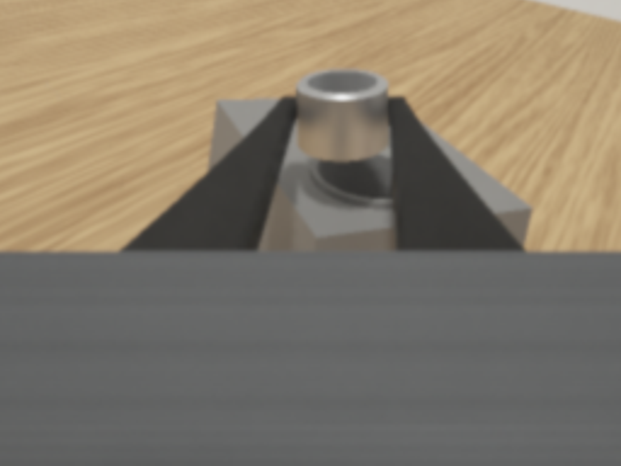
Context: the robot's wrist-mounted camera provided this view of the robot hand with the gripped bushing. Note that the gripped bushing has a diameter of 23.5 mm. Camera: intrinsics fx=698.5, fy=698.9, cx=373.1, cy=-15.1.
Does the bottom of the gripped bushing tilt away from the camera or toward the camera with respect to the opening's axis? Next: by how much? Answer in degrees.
0°
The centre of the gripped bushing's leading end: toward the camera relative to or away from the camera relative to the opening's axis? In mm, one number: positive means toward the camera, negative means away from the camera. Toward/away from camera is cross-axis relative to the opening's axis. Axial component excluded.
18
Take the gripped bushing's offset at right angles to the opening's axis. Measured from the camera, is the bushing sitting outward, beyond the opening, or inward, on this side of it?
Inward
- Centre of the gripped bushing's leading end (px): (342, 141)
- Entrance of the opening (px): (367, 173)
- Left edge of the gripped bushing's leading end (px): (298, 140)
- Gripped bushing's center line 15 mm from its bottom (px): (342, 86)
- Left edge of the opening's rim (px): (317, 164)
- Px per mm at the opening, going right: 3.5
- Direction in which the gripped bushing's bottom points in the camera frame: [0.00, 0.98, 0.18]
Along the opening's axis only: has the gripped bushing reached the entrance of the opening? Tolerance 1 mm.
No
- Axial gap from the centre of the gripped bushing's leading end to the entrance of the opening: 16 mm
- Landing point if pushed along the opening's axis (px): (333, 198)
